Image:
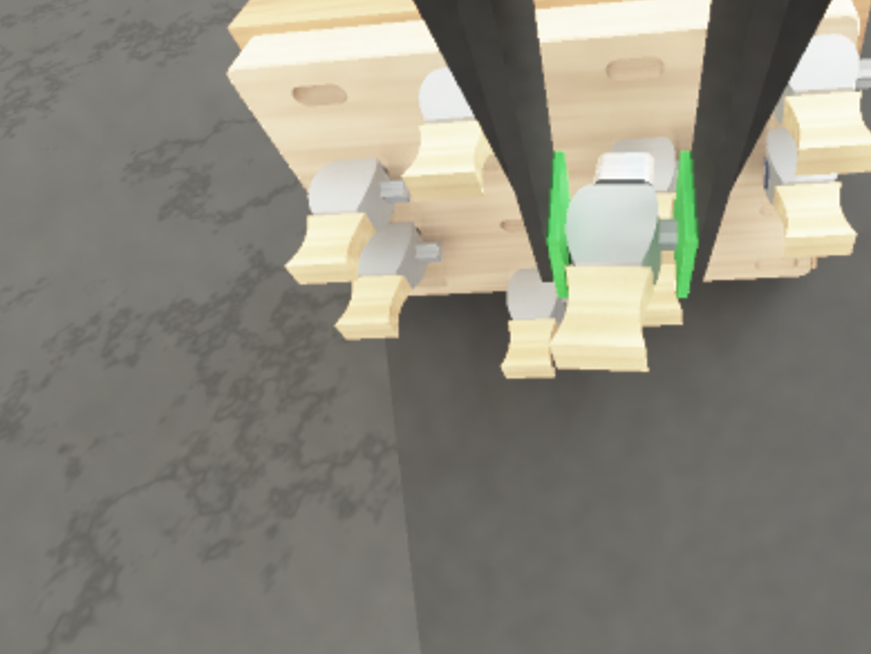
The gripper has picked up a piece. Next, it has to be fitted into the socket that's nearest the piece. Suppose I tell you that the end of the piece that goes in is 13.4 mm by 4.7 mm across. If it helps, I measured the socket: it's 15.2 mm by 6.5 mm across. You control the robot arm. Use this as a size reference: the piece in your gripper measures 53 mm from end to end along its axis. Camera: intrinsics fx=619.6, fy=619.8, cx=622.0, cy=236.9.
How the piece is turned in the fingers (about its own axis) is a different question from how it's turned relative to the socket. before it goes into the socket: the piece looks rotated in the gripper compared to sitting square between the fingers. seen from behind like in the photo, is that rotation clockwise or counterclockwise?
counterclockwise
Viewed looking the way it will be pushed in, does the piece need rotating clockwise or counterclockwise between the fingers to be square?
clockwise
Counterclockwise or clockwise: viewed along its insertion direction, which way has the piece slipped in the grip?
It has slipped counterclockwise in the grip.
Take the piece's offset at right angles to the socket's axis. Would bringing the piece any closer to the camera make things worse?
No
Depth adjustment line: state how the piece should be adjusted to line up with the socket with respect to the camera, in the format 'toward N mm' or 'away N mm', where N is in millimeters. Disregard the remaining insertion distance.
toward 4.5 mm
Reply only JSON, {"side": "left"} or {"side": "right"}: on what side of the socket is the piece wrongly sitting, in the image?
{"side": "left"}
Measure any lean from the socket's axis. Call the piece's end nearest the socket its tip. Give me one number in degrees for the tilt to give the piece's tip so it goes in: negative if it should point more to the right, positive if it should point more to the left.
+4°
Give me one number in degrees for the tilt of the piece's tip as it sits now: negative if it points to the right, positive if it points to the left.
-4°
